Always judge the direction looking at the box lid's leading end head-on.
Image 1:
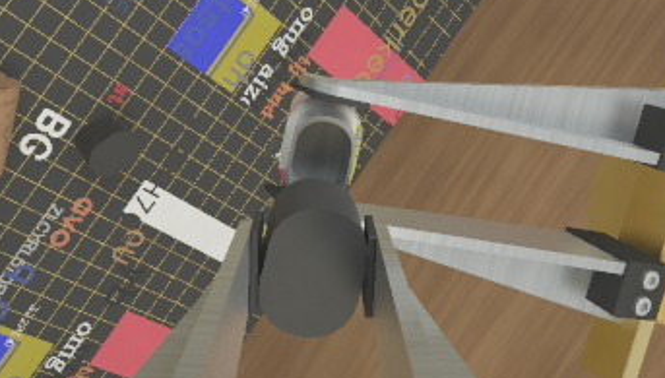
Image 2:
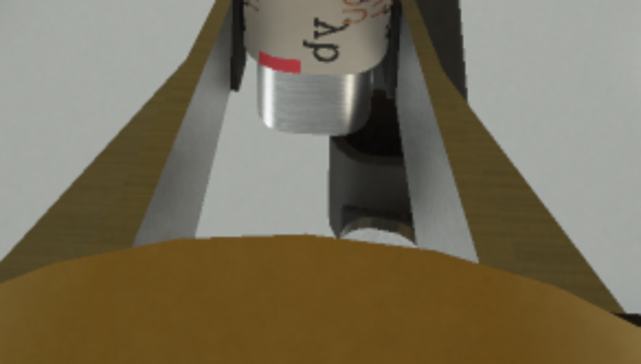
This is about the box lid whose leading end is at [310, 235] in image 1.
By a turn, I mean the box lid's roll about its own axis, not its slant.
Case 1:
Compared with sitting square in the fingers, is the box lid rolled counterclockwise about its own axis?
yes
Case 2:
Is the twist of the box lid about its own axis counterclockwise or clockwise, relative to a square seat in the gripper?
counterclockwise
